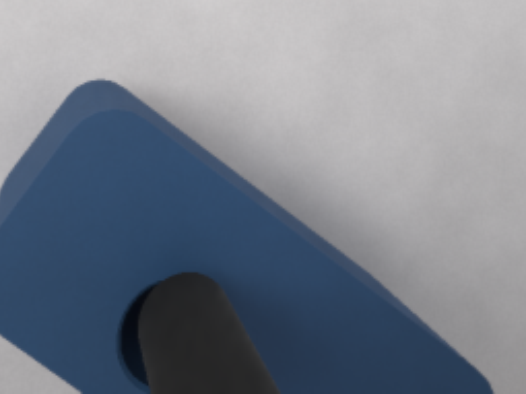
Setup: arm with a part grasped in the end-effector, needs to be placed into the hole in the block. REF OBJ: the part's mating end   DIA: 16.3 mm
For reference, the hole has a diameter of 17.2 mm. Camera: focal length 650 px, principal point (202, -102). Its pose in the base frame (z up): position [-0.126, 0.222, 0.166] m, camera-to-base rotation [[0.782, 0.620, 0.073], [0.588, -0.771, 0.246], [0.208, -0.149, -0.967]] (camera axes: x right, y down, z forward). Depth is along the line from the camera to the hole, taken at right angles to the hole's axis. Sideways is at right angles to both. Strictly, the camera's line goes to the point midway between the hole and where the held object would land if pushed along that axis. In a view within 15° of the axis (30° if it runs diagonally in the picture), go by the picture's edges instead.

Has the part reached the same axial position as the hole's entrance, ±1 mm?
Yes

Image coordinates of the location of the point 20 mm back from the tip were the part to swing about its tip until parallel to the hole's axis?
(208, 383)

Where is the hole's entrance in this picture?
(170, 336)

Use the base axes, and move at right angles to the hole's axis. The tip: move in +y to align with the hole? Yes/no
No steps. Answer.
No

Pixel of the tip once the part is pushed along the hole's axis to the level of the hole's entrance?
(183, 317)

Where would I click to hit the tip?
(183, 317)

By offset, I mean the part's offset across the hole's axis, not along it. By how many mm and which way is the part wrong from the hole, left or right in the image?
3.1 mm right

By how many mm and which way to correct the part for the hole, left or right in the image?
3.1 mm left

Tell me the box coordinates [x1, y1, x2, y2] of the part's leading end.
[148, 279, 217, 356]

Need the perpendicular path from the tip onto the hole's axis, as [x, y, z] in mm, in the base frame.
[-0.1, -3.6, 0.0]

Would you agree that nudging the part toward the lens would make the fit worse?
Yes

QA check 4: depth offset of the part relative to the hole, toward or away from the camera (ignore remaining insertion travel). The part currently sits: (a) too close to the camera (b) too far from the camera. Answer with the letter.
a

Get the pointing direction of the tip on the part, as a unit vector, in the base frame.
[0.00, 0.00, -1.00]

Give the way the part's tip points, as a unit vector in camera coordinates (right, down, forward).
[-0.21, 0.15, 0.97]
